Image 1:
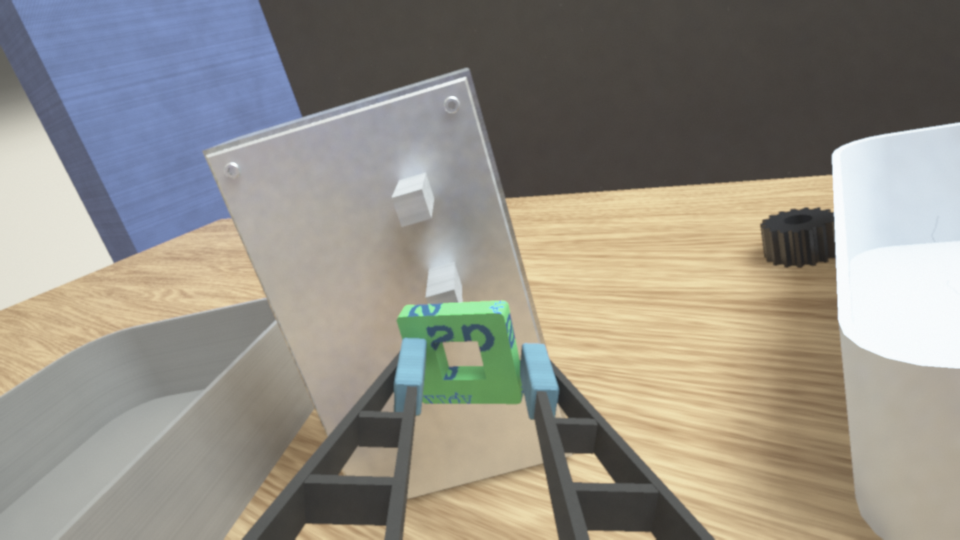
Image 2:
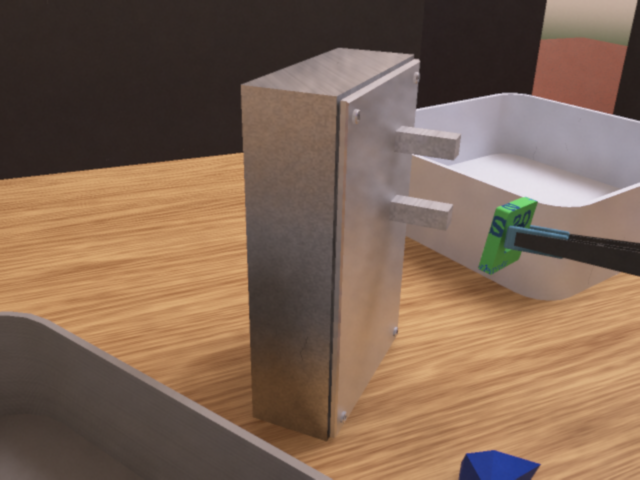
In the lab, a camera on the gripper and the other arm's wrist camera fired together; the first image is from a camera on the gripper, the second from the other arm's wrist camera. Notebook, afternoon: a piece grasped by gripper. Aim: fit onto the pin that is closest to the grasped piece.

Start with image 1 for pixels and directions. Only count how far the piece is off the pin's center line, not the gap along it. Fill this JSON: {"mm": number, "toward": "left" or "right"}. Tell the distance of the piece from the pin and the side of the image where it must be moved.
{"mm": 5, "toward": "left"}
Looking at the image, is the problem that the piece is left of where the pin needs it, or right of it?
It's right of it.
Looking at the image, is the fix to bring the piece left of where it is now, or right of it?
The fix is to bring it left.
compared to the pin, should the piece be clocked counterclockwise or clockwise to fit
counterclockwise
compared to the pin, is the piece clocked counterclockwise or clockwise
clockwise
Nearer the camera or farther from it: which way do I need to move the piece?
Nearer the camera.
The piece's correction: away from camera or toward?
Toward the camera.
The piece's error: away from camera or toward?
Away from the camera.
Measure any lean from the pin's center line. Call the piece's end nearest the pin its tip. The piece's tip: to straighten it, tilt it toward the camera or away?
Away, by 11°.
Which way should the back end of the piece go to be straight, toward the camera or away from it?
Toward the camera, by 11°.
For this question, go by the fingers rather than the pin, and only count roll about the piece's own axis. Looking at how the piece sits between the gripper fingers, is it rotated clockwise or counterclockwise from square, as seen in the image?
Counterclockwise
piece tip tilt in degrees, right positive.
15
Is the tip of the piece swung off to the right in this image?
Yes.
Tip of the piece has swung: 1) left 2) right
2
